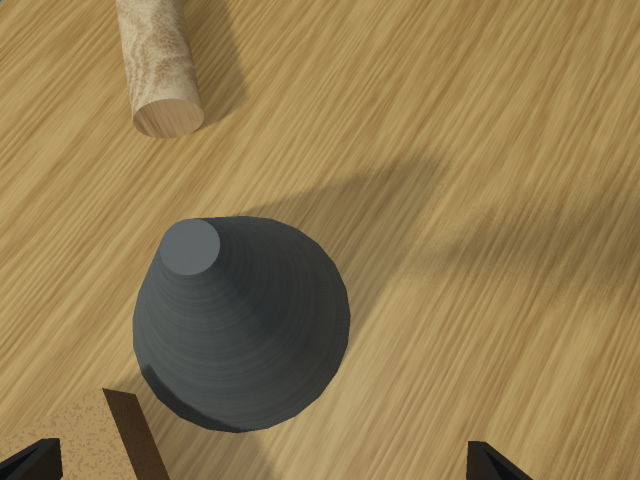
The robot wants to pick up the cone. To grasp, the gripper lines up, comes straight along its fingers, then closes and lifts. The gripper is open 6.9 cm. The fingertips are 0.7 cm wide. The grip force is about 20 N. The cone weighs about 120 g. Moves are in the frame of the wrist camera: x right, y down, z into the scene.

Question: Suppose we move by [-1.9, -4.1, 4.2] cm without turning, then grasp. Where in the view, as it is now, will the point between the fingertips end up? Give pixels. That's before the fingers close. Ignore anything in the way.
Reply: [206, 224]

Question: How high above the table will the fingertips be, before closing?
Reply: 5.8 cm

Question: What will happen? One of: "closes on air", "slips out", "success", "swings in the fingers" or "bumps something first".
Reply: slips out
